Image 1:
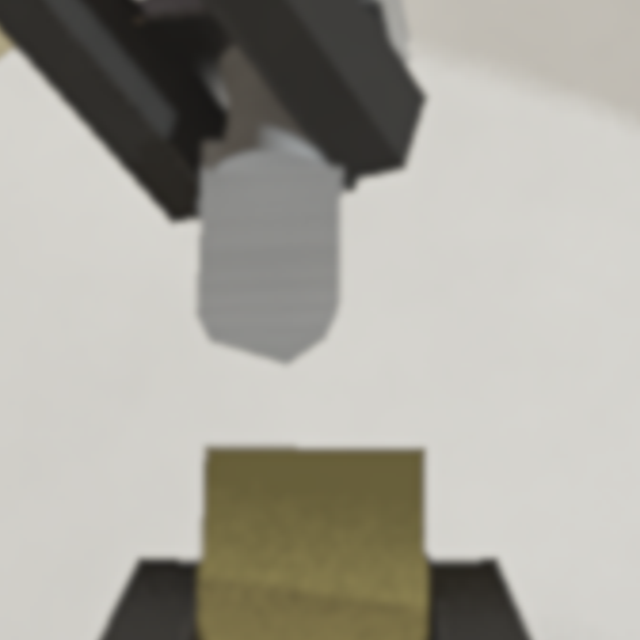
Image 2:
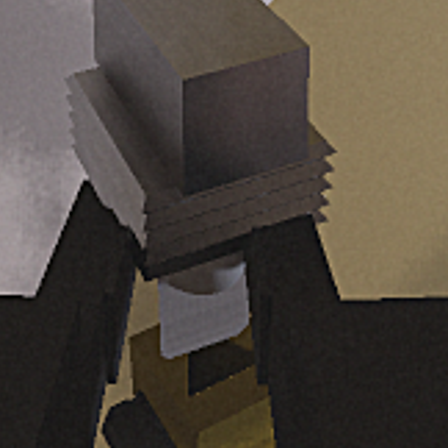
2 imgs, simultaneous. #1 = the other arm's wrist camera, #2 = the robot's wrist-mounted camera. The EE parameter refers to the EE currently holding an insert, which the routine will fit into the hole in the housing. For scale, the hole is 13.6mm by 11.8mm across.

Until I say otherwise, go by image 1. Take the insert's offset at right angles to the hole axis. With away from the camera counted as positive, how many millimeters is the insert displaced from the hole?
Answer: -0.9 mm
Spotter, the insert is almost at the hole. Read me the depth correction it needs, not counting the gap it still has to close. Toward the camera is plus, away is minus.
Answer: -0.9 mm
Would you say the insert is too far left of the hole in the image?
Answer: Yes
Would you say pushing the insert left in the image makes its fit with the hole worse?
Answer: Yes
